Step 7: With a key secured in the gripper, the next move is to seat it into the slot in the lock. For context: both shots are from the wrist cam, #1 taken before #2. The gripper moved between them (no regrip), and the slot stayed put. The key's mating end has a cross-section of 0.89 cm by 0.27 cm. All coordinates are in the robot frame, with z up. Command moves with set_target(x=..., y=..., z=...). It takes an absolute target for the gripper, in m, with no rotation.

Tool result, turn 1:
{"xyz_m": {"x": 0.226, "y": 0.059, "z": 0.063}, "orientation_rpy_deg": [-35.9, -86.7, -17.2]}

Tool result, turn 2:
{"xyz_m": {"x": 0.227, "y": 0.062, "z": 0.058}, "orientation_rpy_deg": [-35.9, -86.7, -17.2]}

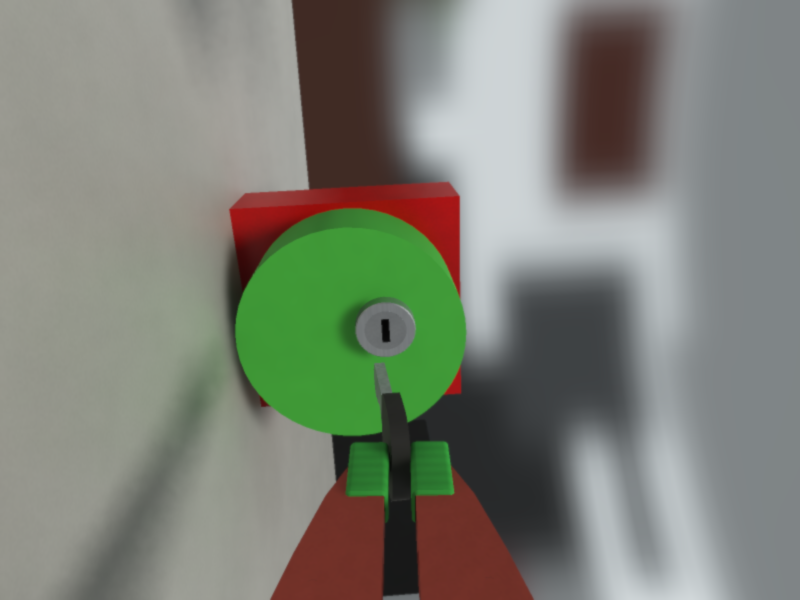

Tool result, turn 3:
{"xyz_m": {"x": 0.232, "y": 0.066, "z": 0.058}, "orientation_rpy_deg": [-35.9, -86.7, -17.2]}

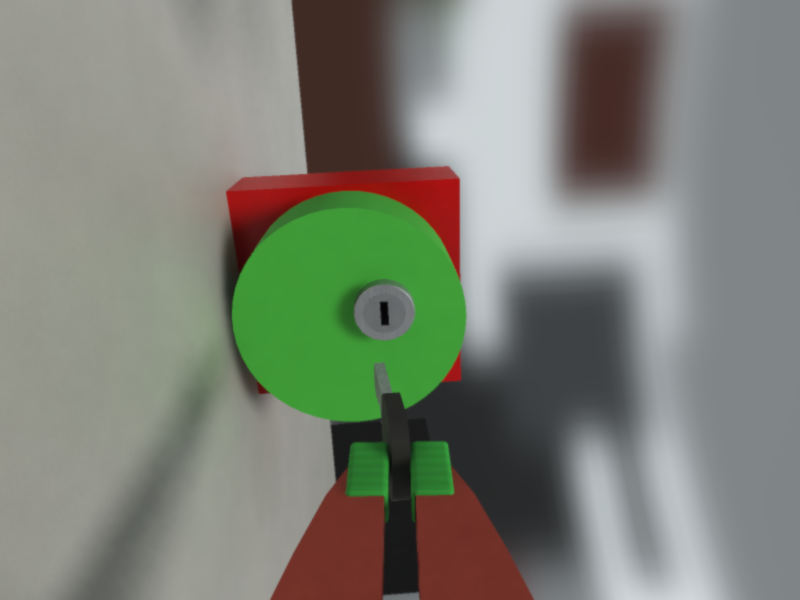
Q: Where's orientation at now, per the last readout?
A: [-35.9, -86.7, -17.2]

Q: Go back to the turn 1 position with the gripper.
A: set_target(x=0.226, y=0.059, z=0.063)
